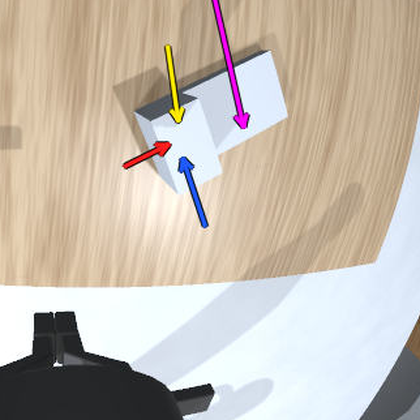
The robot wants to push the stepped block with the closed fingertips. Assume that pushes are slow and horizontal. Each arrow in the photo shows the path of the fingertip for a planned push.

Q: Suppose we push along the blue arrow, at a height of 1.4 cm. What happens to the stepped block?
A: It slides, and turns clockwise by about 20° (seen from above).
